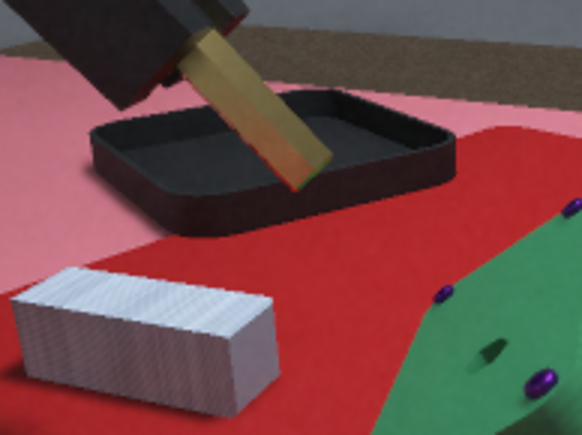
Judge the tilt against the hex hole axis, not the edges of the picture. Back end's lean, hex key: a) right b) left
b
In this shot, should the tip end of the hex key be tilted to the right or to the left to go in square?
It should be tilted to the left.
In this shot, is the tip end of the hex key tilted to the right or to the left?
It's tilted to the right.
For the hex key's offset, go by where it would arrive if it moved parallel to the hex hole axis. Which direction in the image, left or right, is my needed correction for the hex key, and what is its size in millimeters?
Right, 2.8 mm
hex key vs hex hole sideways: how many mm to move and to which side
2.8 mm, right
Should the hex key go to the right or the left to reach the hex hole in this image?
The right
